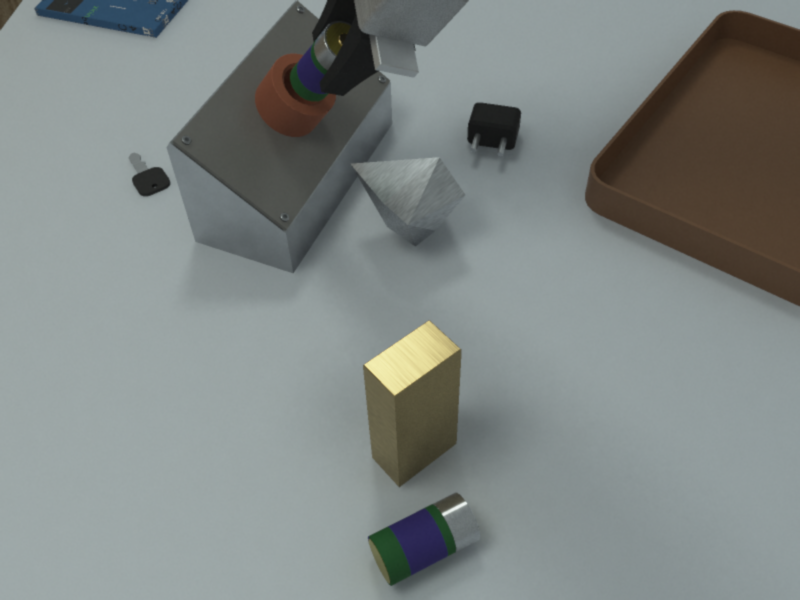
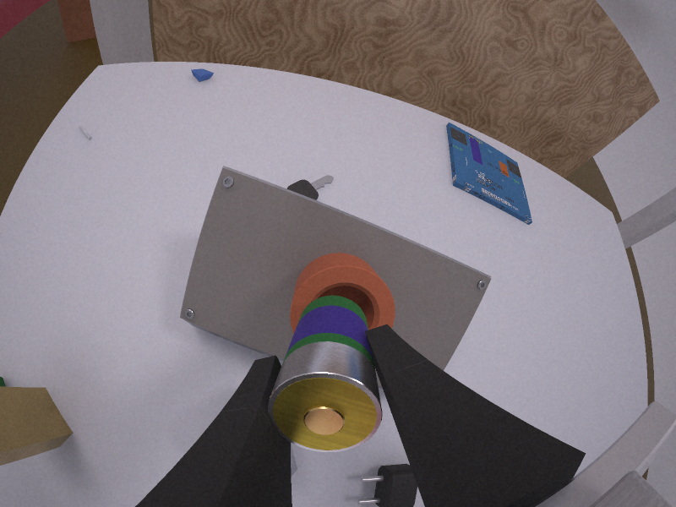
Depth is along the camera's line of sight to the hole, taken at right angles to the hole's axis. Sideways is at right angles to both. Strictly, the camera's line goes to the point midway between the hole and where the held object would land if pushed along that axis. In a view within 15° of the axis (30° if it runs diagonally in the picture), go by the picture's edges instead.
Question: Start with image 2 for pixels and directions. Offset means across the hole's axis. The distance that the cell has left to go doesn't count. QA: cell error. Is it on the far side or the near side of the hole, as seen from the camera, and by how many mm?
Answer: Near side, 1.0 mm

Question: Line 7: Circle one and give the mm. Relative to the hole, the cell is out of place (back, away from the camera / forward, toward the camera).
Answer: Forward, toward the camera, 1.0 mm

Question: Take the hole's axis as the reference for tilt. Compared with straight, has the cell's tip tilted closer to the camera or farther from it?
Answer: Farther from the camera.

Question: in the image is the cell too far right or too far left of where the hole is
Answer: too far left

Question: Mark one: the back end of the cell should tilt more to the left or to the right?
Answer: right

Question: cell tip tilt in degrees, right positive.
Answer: 6
